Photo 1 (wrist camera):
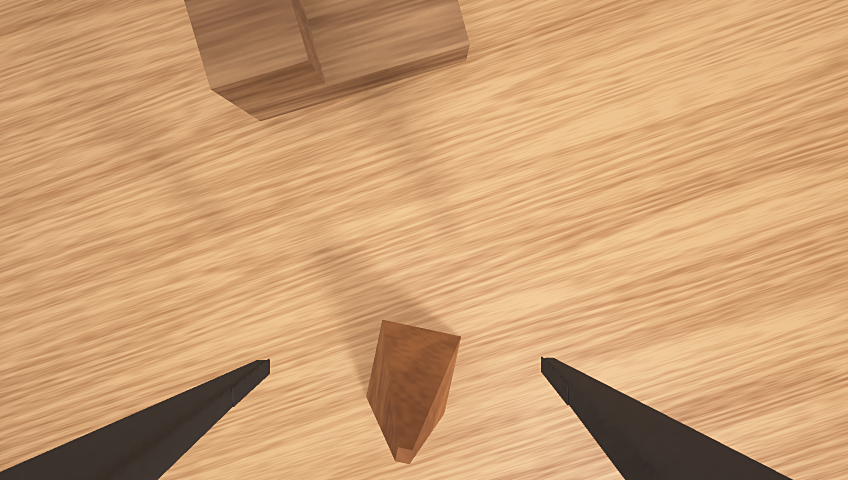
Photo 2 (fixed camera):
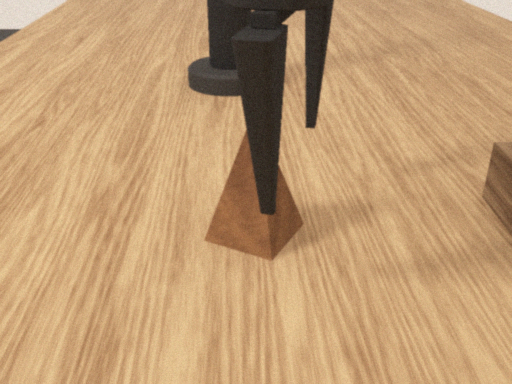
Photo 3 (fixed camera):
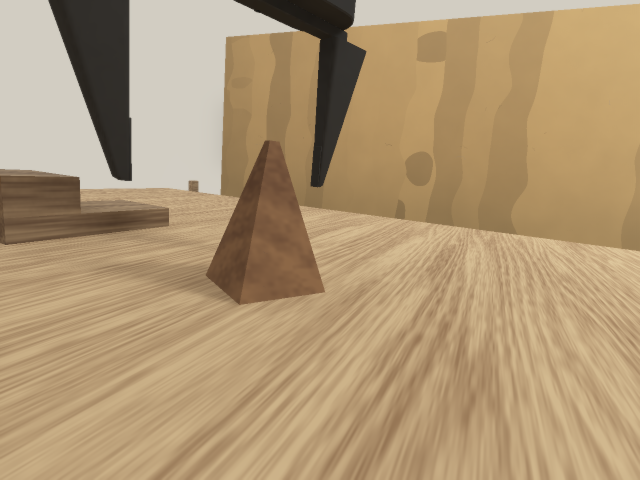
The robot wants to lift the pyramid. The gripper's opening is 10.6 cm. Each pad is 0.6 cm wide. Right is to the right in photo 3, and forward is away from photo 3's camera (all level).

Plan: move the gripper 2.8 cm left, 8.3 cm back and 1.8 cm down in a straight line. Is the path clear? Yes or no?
No
